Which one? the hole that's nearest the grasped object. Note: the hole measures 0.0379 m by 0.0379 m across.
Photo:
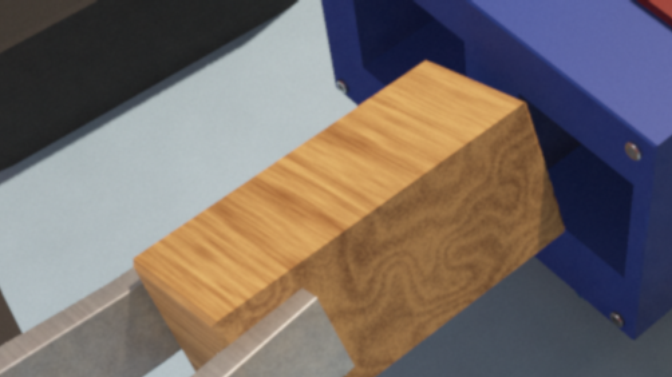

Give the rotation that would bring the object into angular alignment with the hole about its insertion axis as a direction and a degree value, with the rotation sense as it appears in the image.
clockwise 22 deg
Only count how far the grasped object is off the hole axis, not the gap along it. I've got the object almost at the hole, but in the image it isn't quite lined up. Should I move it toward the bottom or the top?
bottom
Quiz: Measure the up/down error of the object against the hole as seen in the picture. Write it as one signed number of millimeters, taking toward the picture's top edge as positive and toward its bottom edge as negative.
+19.3 mm
